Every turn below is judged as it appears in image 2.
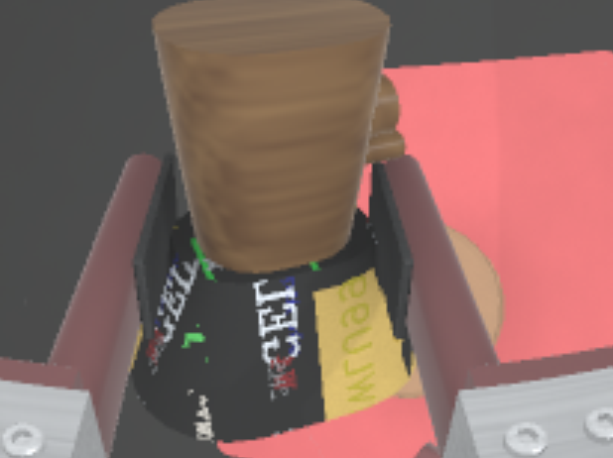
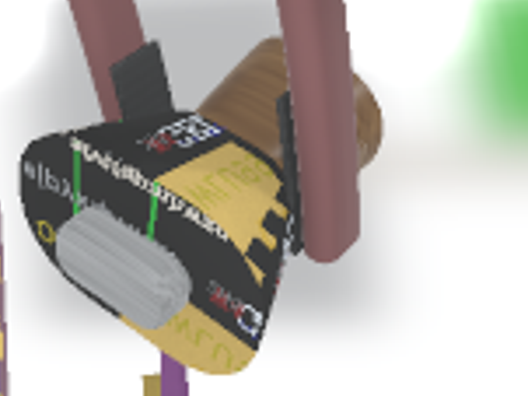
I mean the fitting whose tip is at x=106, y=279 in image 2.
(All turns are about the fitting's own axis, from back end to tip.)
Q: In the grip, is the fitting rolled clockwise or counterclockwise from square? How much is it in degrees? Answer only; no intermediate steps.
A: clockwise, 19°
